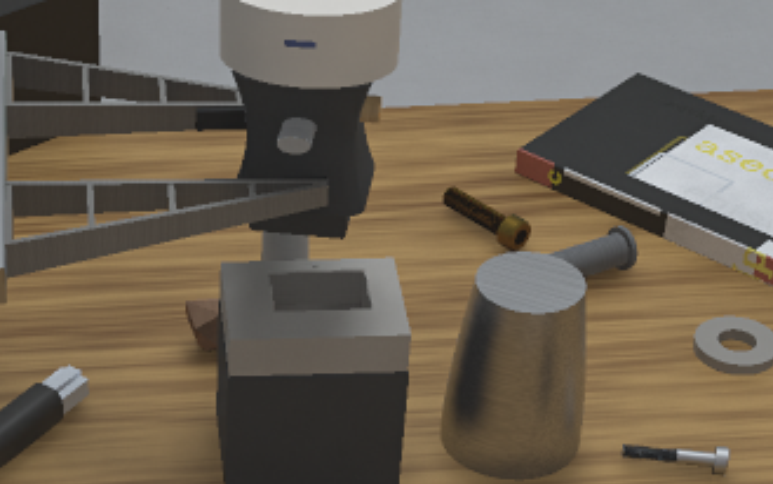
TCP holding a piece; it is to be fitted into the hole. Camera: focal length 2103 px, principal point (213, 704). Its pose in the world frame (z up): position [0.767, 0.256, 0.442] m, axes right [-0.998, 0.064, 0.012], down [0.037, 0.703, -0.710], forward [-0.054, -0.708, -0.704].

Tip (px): (302, 218)
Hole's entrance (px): (319, 290)
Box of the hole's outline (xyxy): [269, 269, 371, 310]
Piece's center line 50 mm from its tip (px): (307, 68)
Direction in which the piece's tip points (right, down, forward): [-0.01, 0.74, 0.67]
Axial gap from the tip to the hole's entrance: 22.6 mm
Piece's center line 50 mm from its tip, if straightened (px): (309, 71)
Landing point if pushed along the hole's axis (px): (299, 280)

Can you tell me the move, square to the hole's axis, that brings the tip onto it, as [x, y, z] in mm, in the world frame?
[-6.0, 5.8, 0.0]

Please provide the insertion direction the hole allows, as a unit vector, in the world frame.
[0.00, 0.00, -1.00]

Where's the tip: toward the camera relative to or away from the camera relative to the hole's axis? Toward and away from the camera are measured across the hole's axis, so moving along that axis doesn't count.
Away

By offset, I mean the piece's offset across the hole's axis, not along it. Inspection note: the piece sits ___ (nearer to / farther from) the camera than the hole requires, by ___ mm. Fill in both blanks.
Farther from, 5.0 mm

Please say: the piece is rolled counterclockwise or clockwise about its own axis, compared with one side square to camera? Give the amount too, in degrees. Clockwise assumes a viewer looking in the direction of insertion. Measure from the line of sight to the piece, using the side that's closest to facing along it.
Clockwise, 7 degrees

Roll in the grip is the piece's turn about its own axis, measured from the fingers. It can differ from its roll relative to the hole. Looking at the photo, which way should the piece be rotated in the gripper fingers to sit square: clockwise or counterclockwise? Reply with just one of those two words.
counterclockwise

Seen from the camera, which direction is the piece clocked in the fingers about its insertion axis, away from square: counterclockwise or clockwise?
clockwise

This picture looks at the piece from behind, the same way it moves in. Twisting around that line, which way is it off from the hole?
Clockwise.

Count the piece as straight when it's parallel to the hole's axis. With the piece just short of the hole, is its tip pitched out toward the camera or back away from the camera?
Out toward the camera

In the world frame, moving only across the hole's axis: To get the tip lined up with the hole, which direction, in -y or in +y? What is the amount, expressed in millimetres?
+y, 5.8 mm
